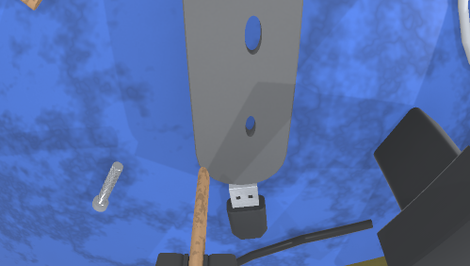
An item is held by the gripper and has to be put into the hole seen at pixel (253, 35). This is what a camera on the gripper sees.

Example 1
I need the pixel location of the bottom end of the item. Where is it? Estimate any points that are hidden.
(203, 178)
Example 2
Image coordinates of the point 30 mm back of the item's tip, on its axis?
(197, 257)
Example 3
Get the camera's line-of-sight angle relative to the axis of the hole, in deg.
16 degrees
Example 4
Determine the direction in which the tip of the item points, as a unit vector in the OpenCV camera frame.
[0.00, -0.70, 0.71]
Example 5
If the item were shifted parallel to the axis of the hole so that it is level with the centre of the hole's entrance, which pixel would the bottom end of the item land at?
(204, 165)
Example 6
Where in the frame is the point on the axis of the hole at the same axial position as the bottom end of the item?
(255, 42)
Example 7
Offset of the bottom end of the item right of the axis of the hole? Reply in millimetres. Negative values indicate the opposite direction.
-13.4
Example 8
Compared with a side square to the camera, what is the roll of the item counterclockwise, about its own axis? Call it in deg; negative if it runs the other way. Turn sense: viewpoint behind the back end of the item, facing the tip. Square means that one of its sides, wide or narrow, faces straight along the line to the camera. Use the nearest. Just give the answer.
+7
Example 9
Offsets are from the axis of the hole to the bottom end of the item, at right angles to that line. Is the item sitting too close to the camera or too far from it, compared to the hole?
Too far
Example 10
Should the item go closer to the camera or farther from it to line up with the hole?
Closer
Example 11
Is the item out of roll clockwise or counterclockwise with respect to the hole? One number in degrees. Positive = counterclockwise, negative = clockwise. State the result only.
-1
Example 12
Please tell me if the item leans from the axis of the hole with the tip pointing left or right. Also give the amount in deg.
0 degrees
